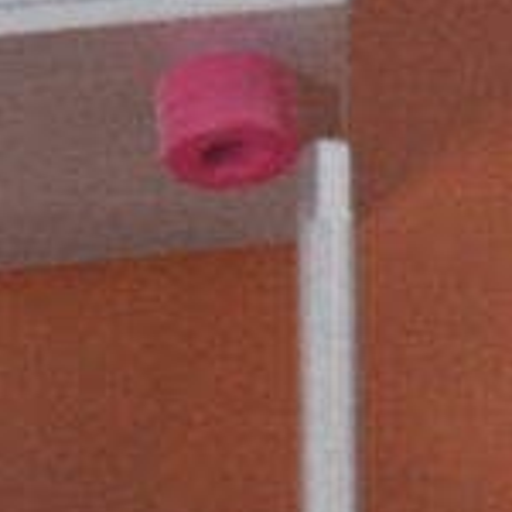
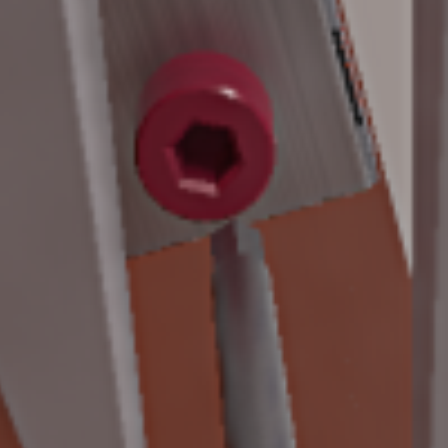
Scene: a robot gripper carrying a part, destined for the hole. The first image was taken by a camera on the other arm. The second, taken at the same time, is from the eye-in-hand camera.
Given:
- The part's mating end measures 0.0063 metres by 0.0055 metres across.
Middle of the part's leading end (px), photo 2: (236, 245)
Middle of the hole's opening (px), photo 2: (204, 157)
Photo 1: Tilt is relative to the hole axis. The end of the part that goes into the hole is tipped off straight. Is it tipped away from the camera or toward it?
away
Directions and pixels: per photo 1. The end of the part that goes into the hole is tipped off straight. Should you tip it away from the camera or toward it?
toward
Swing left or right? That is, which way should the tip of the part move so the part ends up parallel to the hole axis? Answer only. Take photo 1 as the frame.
Left
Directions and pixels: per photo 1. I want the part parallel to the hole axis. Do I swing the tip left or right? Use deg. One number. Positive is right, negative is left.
-6
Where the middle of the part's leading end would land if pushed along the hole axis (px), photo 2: (236, 243)
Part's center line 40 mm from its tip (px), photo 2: (255, 410)
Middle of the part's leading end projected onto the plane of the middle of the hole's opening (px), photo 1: (326, 148)
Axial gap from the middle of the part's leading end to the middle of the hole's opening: 0.5 mm
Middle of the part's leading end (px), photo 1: (327, 152)
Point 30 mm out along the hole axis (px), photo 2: (205, 304)
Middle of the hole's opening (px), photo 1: (232, 158)
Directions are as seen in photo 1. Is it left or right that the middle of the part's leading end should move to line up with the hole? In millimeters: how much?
Left, 10.2 mm
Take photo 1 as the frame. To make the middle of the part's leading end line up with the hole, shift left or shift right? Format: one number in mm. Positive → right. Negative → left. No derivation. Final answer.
-10.2
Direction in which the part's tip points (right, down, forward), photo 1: [0.00, -0.91, 0.41]
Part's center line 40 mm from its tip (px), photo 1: (329, 498)
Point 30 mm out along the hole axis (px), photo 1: (259, 420)
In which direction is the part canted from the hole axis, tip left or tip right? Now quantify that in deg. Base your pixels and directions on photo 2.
Left, 2 degrees
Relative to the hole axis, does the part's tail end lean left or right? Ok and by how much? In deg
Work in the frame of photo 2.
Right, 2 degrees
